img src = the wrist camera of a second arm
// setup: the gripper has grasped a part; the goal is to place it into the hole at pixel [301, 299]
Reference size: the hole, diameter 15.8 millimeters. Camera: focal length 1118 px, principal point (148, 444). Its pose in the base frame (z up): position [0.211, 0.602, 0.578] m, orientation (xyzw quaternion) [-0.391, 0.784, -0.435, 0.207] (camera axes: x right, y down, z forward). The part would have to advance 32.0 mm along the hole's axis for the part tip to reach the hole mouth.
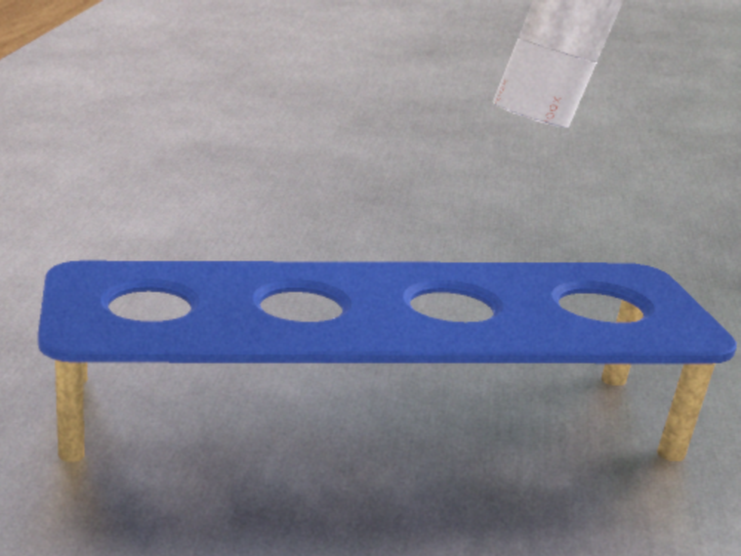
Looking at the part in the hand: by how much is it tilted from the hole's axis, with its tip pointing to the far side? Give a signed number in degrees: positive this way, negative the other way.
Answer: -10
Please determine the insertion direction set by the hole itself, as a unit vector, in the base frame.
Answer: [0.00, 0.00, -1.00]
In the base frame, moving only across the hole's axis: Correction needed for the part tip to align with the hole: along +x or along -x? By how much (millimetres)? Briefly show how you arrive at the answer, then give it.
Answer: Move right ≈ -36.1 mm, along [-0.79, -0.62, 0.00]
Move to the far side ≈ -21.1 mm, along [0.62, -0.79, 0.00]
x: -36.1 × -0.79 + -21.1 × 0.62 = 15.4 mm
Final answer: +x, 15.4 mm
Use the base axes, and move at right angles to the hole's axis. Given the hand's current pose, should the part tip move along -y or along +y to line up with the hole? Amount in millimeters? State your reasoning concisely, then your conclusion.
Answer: Move right ≈ -36.1 mm, along [-0.79, -0.62, 0.00]
Move to the far side ≈ -21.1 mm, along [0.62, -0.79, 0.00]
y: -36.1 × -0.62 + -21.1 × -0.79 = 39.1 mm
Final answer: +y, 39.1 mm
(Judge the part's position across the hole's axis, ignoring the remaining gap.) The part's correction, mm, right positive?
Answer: -36.1 mm
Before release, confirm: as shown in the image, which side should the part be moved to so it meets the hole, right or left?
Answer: Left
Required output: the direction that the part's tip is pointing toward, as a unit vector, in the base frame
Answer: [0.07, 0.26, -0.96]
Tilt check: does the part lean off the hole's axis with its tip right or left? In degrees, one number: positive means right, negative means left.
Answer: -13
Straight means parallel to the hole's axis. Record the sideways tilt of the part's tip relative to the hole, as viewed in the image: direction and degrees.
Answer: Left, 13°
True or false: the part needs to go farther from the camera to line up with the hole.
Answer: False
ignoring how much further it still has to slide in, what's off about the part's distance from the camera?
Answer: it's too far
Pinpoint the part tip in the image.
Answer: (529, 115)
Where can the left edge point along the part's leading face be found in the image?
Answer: (492, 103)
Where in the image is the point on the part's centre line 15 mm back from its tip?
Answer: (564, 32)
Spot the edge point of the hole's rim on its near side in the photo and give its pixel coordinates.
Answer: (296, 317)
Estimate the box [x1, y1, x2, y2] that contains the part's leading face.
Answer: [492, 103, 567, 128]
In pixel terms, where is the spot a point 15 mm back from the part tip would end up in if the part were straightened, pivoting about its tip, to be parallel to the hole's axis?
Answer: (546, 30)
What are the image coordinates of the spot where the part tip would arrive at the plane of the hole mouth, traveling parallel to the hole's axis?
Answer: (497, 277)
